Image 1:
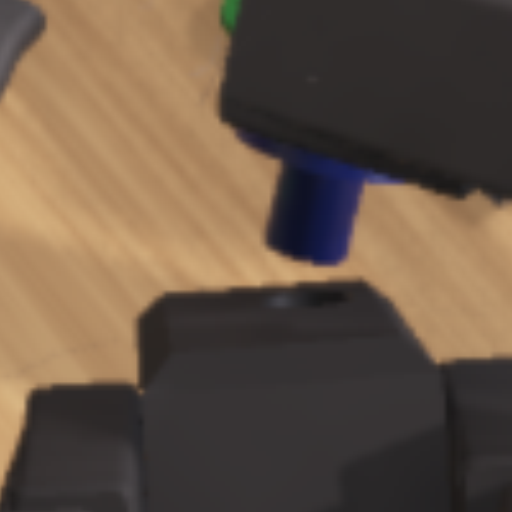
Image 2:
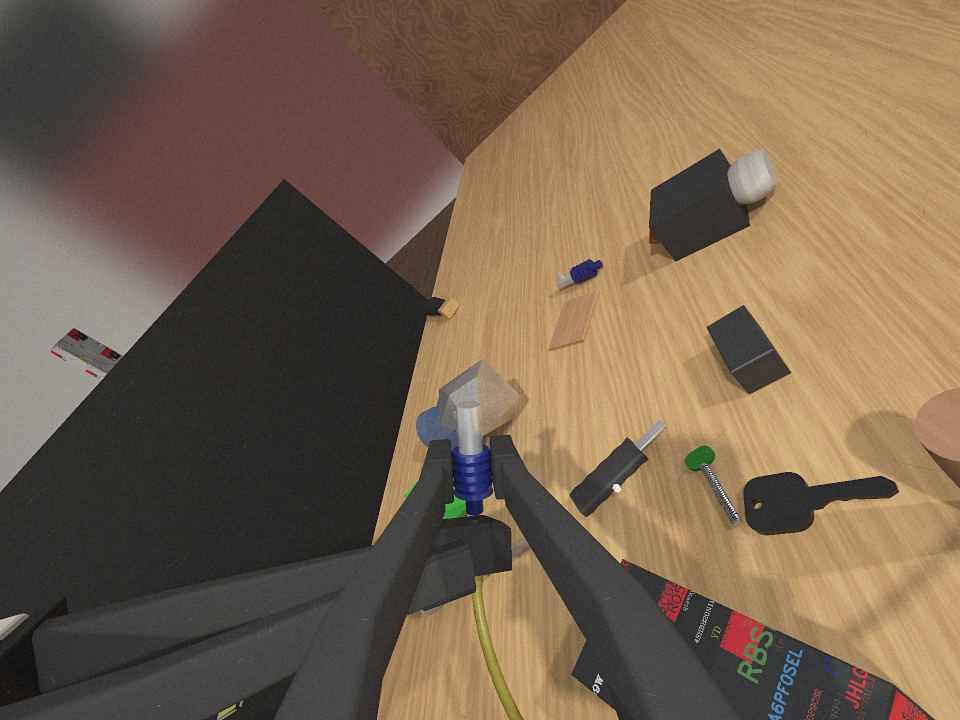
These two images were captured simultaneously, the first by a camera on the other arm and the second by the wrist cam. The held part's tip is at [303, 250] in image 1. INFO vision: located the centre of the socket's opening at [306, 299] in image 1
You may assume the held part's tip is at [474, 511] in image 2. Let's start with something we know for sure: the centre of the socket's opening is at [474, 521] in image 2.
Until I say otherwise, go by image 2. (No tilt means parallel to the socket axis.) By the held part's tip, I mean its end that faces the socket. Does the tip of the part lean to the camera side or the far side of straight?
It leans to the far side, by 19°.

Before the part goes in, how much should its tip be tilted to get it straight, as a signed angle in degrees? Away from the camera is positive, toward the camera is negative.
-19°

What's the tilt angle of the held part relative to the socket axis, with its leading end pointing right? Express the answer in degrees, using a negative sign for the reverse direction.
2
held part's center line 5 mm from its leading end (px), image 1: [319, 184]
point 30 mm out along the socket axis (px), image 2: [473, 434]
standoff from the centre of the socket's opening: 3.5 mm
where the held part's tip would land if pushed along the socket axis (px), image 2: [475, 521]
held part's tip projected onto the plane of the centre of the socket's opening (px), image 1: [307, 299]
